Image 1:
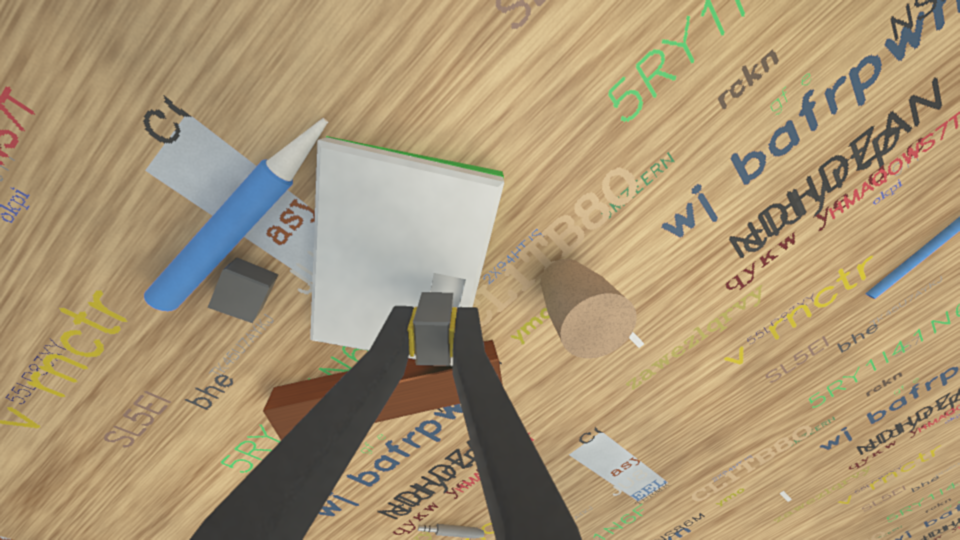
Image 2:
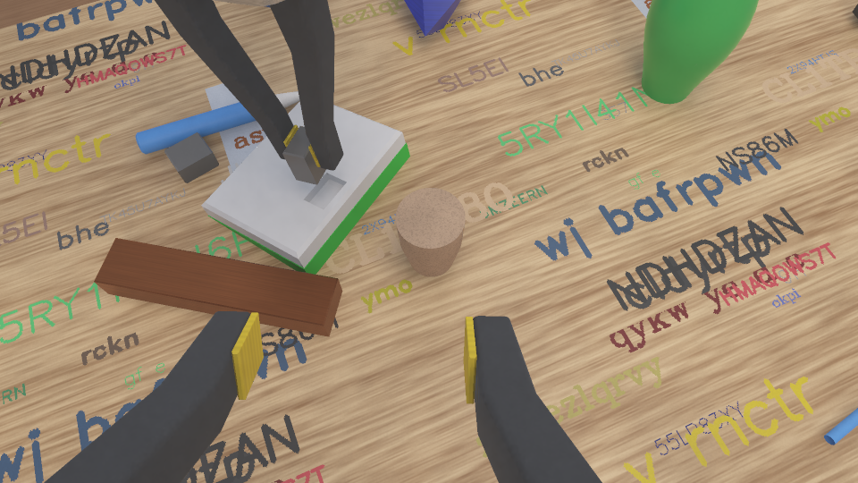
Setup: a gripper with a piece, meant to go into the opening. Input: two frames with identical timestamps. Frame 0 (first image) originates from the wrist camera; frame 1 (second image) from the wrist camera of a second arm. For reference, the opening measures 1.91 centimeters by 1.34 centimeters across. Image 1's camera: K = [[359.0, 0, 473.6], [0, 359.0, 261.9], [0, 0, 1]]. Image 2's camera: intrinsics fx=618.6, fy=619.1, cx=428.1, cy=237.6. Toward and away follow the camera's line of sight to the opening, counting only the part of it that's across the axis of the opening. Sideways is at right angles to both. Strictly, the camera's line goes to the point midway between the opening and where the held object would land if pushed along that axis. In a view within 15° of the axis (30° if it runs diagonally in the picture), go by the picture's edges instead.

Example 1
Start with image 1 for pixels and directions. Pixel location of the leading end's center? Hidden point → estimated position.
[438, 311]
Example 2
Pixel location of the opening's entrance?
[445, 296]
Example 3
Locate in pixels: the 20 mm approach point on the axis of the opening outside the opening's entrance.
[441, 323]
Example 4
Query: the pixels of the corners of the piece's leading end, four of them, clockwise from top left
[424, 292], [451, 293], [452, 329], [425, 328]
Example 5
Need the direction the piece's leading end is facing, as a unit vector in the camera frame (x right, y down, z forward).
[0.01, -0.42, 0.91]
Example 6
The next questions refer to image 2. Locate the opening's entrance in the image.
[325, 190]
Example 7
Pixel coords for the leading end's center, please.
[315, 169]
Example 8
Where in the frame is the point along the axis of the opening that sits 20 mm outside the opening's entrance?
[313, 165]
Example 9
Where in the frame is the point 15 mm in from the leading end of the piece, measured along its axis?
[305, 149]
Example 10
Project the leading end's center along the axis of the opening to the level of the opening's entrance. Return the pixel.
[324, 187]
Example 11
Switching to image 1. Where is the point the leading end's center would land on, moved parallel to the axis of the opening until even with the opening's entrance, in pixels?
[441, 292]
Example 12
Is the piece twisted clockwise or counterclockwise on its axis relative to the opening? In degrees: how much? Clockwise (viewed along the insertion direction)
12 degrees counterclockwise
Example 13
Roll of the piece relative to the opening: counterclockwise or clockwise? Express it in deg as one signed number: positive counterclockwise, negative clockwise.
12
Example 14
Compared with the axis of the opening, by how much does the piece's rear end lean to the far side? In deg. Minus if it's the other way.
0
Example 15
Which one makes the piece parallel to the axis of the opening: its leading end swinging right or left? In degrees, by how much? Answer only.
0 degrees
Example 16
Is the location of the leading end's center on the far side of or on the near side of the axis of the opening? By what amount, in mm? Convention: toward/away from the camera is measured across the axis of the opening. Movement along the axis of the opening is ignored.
1.3 mm to the near side
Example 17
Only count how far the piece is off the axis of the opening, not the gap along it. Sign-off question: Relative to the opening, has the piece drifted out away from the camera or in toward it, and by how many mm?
In toward the camera, 1.3 mm
